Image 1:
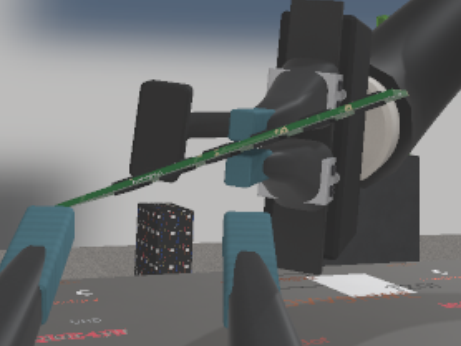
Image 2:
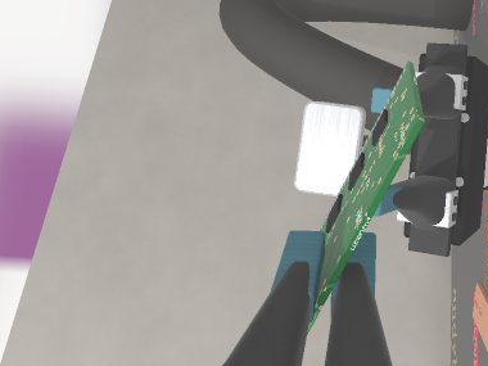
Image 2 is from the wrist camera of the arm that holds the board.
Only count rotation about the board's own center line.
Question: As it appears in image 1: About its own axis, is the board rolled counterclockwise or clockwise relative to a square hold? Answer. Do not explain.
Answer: counterclockwise
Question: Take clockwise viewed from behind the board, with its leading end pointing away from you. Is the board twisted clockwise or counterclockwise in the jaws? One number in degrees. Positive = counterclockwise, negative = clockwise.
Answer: -25
